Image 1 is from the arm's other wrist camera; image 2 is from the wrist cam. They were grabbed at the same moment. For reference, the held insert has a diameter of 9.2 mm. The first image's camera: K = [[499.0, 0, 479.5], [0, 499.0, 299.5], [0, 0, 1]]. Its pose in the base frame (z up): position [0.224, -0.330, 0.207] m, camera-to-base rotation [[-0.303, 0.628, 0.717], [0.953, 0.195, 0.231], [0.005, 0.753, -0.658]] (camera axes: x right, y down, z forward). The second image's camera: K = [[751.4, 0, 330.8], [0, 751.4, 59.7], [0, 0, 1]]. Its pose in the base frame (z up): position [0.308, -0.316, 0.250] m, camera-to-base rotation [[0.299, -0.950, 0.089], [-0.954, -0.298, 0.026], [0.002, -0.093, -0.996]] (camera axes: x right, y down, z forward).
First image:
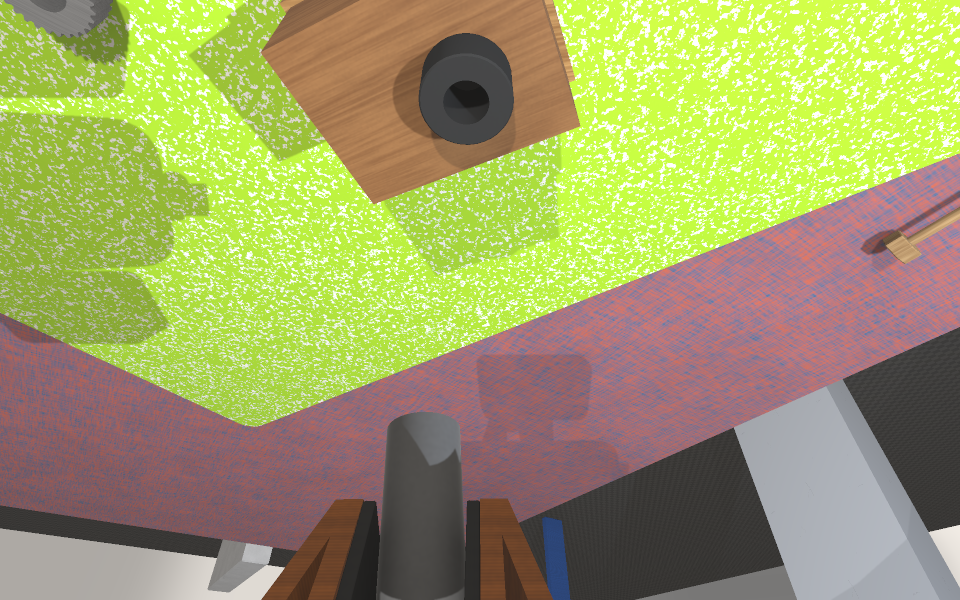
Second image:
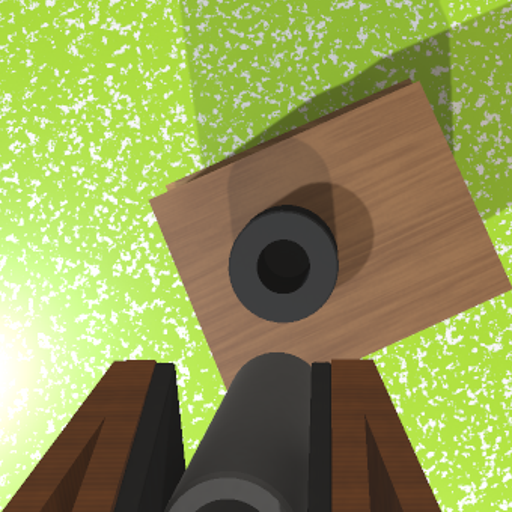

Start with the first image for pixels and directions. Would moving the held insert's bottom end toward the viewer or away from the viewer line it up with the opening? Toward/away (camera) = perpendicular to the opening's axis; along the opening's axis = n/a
Toward
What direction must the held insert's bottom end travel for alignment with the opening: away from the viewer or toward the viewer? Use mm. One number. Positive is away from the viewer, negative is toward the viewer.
-2.3
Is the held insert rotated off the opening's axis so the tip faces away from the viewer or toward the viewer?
Away
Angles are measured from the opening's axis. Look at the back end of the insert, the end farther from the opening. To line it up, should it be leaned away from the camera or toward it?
Away
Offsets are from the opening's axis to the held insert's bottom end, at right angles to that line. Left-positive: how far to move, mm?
-4.2 mm
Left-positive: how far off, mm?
4.2 mm
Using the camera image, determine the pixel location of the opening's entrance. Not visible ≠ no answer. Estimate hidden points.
[466, 103]
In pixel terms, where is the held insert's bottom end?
[423, 430]
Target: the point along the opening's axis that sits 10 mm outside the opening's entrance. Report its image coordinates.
[465, 125]
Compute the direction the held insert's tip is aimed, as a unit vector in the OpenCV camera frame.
[-0.07, -0.73, 0.68]
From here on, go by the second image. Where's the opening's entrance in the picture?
[283, 266]
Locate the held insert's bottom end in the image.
[277, 402]
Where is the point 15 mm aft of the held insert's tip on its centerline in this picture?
[250, 483]
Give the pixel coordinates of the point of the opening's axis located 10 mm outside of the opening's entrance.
[280, 276]
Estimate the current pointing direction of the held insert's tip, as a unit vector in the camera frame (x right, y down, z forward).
[0.06, 0.06, 1.00]
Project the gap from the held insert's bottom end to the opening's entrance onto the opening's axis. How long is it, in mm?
80.7 mm
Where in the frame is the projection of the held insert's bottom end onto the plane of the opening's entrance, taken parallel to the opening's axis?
[305, 256]
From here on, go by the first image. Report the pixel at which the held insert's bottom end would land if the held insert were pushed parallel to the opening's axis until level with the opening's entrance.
[447, 111]
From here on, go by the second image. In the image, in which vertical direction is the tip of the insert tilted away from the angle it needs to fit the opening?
Up
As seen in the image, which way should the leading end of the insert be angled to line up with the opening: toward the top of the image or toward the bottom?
bottom
